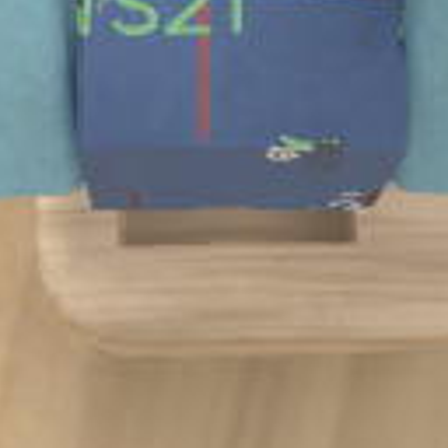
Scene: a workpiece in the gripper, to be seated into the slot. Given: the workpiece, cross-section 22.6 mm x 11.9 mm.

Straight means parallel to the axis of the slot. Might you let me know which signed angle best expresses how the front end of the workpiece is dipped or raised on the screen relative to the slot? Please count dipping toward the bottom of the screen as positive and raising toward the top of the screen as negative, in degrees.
-2°
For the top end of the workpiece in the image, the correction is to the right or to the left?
left
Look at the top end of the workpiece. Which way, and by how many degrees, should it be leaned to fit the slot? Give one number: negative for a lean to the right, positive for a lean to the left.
+2°
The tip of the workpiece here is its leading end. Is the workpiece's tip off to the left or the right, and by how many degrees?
The left, 2°
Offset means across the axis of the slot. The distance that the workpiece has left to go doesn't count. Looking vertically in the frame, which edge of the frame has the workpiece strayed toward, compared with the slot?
The bottom edge
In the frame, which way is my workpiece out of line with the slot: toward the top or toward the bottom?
bottom
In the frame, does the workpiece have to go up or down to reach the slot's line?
It has to go up in the frame.
